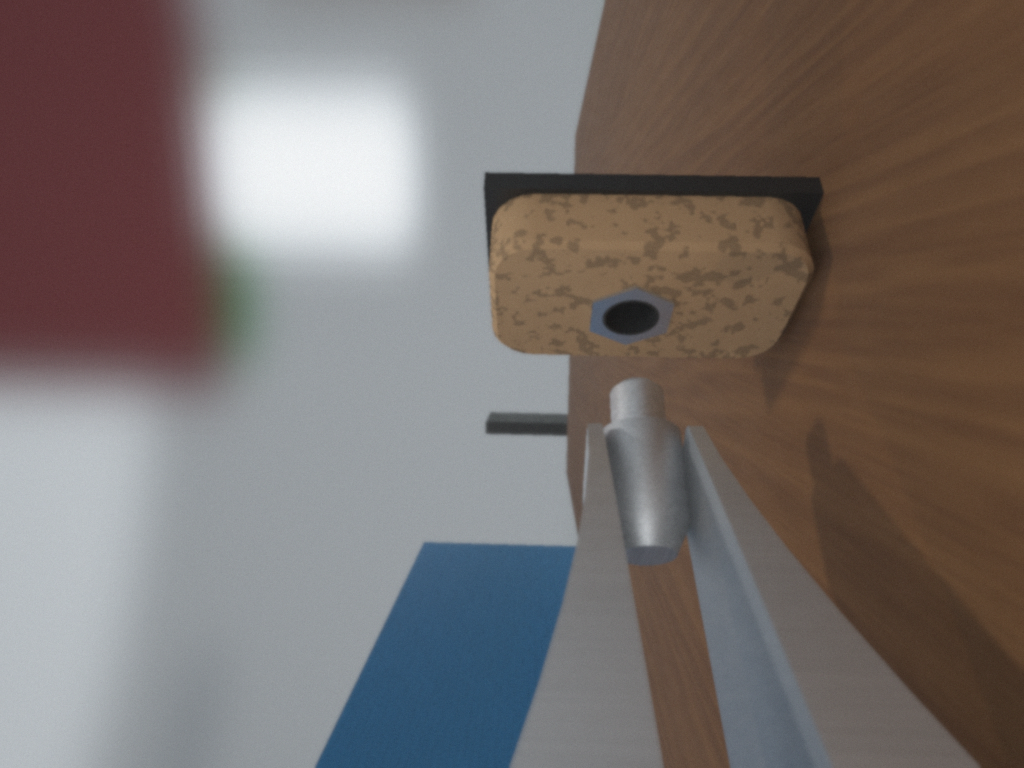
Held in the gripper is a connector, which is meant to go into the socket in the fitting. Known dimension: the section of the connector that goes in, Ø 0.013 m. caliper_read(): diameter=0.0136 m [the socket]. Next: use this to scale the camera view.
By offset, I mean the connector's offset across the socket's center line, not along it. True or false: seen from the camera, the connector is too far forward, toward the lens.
True
